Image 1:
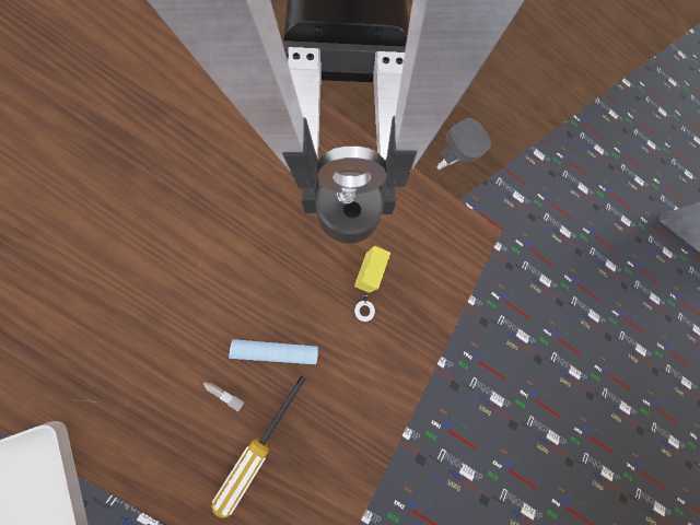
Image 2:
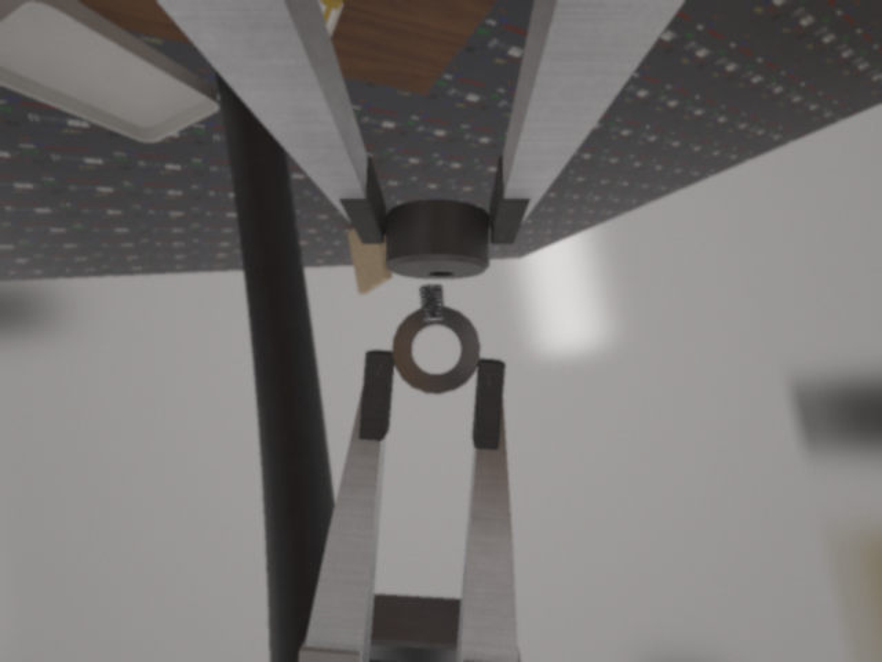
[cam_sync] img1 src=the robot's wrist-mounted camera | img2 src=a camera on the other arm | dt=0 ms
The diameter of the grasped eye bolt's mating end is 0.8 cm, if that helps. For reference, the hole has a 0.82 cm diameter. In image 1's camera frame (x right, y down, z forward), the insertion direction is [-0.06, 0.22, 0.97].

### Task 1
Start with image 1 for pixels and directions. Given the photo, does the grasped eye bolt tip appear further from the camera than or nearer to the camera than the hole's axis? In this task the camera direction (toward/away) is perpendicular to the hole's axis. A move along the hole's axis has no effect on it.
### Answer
Further

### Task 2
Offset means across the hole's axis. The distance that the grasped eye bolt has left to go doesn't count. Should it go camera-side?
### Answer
Yes.

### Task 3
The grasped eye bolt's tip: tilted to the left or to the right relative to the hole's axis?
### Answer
Left

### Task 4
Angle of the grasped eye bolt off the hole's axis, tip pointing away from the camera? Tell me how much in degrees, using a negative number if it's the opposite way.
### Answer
-4

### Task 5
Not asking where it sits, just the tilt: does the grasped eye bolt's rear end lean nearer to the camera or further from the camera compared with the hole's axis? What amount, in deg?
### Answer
Further, 4°
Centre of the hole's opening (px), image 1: (352, 209)
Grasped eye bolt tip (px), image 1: (346, 195)
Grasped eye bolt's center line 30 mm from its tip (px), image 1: (356, 156)
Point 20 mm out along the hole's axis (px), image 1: (354, 190)
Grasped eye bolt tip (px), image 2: (431, 286)
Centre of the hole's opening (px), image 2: (441, 274)
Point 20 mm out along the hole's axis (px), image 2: (441, 336)
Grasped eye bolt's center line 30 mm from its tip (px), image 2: (439, 384)
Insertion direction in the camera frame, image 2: [0.00, -1.00, 0.05]
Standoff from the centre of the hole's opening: 5 mm
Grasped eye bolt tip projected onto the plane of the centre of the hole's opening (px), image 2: (431, 271)
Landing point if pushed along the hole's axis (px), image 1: (345, 200)

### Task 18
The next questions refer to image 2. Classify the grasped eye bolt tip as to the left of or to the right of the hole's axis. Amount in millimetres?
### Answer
Left, 3 mm

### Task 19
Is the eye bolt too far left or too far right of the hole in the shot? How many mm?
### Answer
Left, 3 mm
